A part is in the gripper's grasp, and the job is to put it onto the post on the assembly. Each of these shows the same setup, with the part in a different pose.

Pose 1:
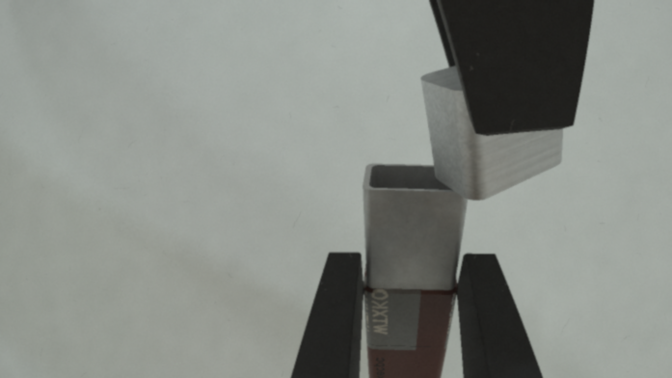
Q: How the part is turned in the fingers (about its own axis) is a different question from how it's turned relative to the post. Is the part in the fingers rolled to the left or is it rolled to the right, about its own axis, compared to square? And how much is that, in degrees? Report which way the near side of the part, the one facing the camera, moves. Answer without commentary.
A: 30 degrees right
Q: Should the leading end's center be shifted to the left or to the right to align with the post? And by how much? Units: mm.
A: 13 mm left
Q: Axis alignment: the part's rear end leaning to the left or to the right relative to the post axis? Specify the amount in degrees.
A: 11 degrees left
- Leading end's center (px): (500, 167)
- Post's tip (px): (415, 176)
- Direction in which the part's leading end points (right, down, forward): [0.18, 0.74, 0.64]

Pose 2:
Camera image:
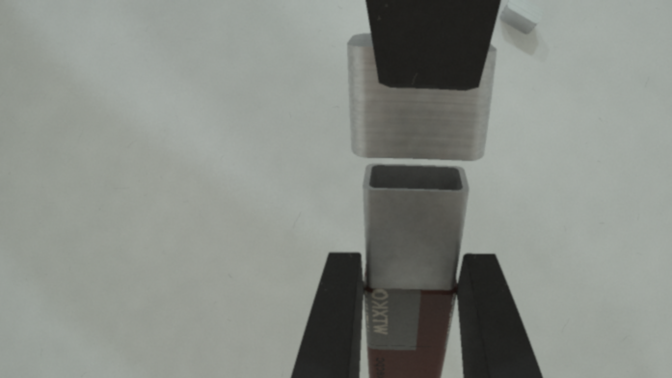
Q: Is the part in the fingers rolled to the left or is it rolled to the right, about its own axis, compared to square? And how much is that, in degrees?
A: 0 degrees
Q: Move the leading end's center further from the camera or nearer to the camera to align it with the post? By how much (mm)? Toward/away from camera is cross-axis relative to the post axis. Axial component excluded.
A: 0 mm
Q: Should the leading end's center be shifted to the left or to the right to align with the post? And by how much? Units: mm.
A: 0 mm
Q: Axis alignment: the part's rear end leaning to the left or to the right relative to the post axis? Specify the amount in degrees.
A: 0 degrees
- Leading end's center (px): (417, 142)
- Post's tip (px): (415, 176)
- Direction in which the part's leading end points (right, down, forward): [-0.01, 0.75, 0.66]

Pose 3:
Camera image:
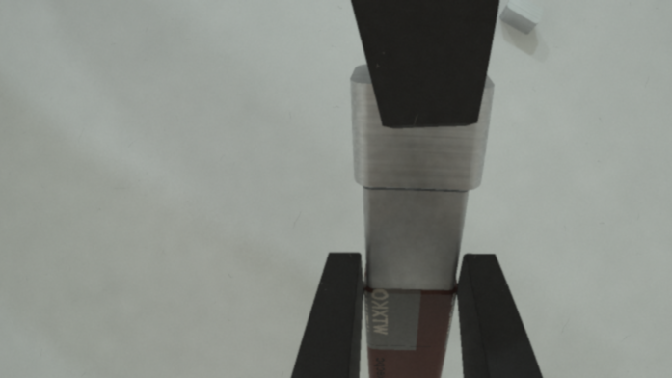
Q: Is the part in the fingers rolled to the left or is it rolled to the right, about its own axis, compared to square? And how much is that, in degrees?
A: 1 degree left
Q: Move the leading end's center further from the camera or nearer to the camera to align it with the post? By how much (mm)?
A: 0 mm
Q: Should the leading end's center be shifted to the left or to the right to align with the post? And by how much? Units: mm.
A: 0 mm
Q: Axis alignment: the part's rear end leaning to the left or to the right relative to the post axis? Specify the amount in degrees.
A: 0 degrees
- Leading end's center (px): (417, 170)
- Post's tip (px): (415, 176)
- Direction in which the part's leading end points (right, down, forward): [-0.01, 0.75, 0.66]

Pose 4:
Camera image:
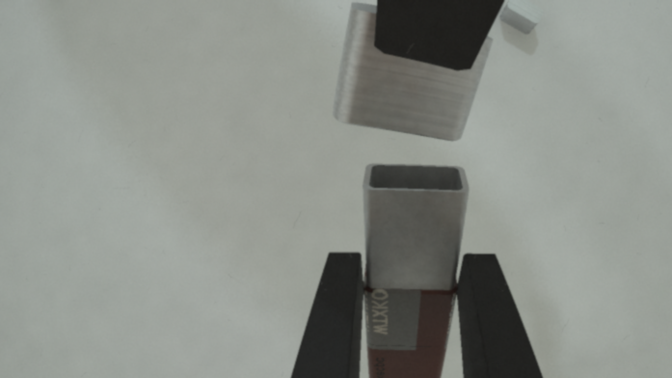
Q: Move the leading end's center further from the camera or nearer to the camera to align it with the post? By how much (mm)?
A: 2 mm nearer
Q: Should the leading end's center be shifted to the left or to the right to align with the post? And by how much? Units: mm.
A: 3 mm right
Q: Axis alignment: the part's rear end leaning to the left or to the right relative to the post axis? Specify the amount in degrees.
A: 12 degrees right
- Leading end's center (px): (396, 117)
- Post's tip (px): (415, 176)
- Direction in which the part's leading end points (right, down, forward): [-0.21, 0.74, 0.64]

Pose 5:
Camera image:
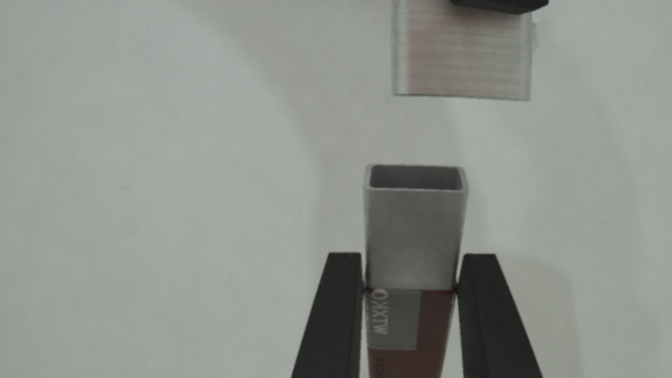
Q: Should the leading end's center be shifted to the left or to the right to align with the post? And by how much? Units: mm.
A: 6 mm left
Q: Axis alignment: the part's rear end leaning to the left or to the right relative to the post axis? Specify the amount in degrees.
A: 3 degrees left
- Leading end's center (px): (458, 97)
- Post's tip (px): (415, 176)
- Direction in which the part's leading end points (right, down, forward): [0.00, 0.92, 0.39]

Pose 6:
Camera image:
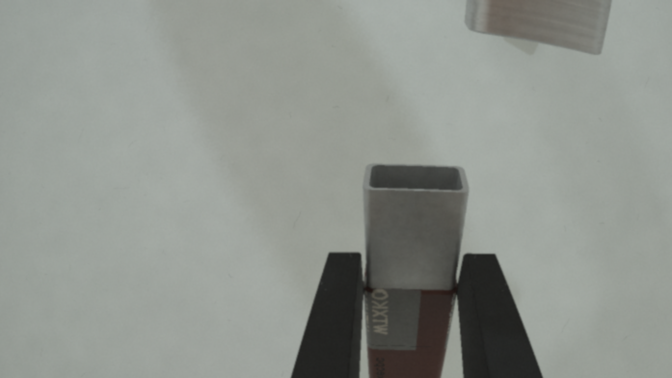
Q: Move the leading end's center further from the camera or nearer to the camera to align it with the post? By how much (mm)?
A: 5 mm nearer
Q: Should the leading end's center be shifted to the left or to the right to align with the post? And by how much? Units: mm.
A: 15 mm left
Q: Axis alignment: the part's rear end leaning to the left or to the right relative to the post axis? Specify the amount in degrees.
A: 2 degrees right
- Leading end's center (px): (531, 36)
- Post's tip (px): (415, 176)
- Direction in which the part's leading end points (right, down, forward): [-0.04, 0.75, 0.66]

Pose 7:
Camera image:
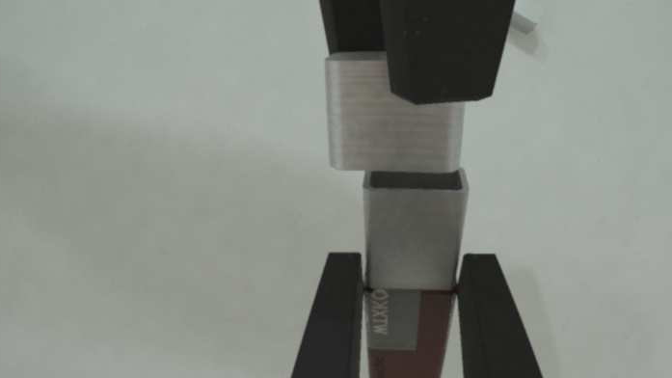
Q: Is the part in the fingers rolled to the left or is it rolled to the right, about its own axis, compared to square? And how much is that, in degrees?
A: 28 degrees left
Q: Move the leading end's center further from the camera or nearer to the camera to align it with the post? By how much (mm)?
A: 0 mm
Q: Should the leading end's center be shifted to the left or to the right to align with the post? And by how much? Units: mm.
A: 3 mm right
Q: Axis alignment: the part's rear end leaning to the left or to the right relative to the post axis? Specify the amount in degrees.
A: 0 degrees
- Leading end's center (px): (394, 157)
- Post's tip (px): (415, 176)
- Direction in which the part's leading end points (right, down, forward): [-0.01, 0.81, 0.58]

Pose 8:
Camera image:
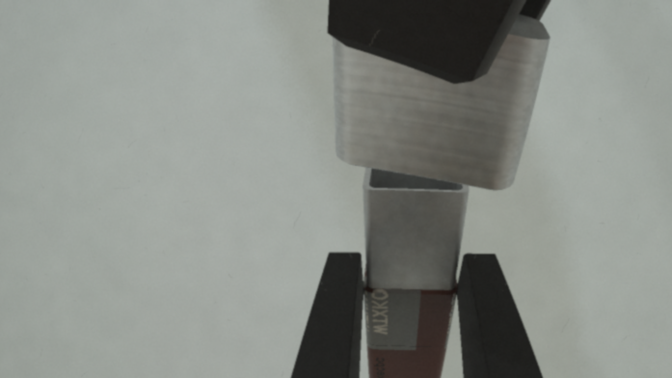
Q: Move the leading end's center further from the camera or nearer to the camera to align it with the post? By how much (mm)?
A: 15 mm further
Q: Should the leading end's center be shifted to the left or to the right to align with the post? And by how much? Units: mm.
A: 1 mm left
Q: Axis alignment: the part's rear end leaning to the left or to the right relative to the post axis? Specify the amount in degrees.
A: 3 degrees right
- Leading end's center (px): (428, 150)
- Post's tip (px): (415, 176)
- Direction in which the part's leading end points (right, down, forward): [-0.04, 0.69, 0.72]
